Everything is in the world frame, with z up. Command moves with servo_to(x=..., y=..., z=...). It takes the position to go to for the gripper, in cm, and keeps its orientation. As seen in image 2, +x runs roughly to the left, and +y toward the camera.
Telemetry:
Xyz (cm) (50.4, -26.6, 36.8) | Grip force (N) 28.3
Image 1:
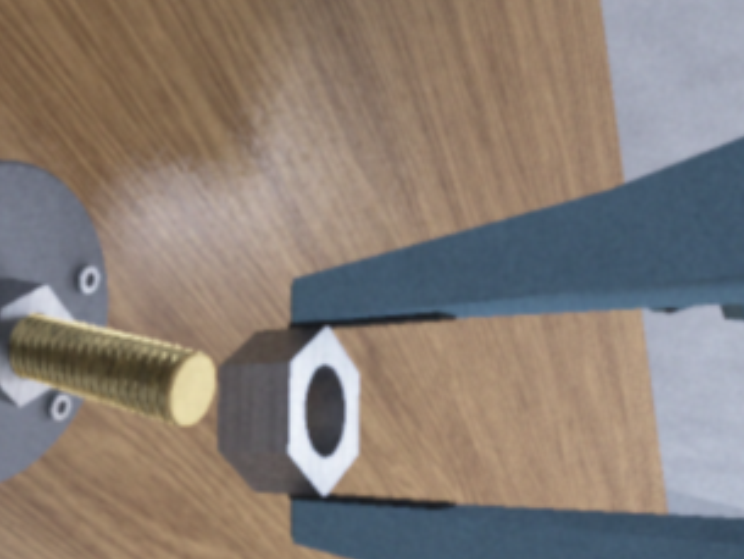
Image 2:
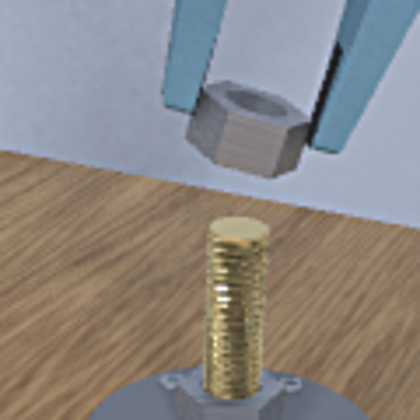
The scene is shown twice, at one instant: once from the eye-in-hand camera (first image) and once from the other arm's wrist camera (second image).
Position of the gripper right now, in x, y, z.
(50.4, -26.6, 36.8)
